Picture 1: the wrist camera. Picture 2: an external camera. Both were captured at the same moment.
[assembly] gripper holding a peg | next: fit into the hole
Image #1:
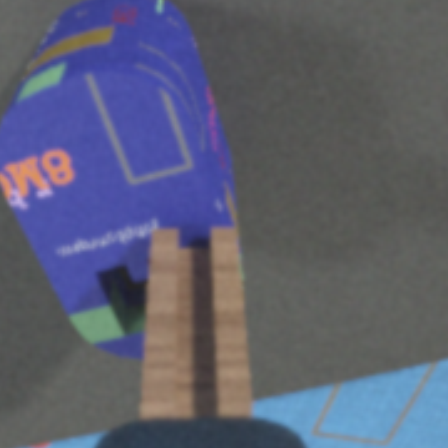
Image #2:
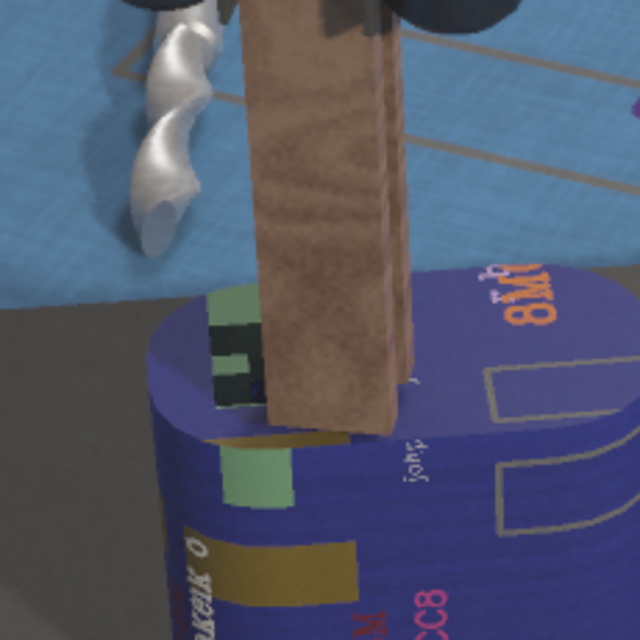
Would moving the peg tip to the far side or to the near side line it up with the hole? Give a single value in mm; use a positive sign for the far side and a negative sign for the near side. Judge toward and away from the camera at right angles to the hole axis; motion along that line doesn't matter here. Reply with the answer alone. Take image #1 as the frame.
8
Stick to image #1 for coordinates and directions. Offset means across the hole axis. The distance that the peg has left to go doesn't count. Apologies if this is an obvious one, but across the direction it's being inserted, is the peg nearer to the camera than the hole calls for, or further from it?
nearer
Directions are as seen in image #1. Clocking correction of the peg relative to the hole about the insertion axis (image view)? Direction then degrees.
CCW 15.8 deg
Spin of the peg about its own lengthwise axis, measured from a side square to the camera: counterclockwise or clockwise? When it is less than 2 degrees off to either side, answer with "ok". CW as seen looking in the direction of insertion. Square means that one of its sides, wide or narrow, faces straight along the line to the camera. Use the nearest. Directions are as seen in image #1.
ok
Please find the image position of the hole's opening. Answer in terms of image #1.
[150, 295]
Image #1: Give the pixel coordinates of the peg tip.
[195, 262]
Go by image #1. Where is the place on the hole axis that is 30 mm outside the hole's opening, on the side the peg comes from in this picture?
[141, 441]
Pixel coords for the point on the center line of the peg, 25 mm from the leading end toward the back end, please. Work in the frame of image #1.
[196, 381]
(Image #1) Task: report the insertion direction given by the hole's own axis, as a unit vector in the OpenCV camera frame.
[-0.01, -0.70, 0.71]
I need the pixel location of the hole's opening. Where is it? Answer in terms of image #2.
[281, 360]
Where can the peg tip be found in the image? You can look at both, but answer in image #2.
[342, 393]
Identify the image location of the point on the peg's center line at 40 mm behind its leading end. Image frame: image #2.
[322, 41]
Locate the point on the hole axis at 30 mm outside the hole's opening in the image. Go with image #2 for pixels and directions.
[263, 105]
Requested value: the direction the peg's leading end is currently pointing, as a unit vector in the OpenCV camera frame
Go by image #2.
[-0.03, 0.77, 0.63]
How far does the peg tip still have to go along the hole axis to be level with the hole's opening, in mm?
2 mm
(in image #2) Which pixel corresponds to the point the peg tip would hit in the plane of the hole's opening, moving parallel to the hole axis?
[343, 409]
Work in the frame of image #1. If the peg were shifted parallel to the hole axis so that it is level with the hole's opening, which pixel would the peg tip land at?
[195, 254]
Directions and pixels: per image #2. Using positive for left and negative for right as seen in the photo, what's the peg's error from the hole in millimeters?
-6 mm
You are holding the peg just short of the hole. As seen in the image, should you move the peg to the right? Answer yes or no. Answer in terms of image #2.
No
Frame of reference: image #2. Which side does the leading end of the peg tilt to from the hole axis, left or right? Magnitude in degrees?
0.0 degrees
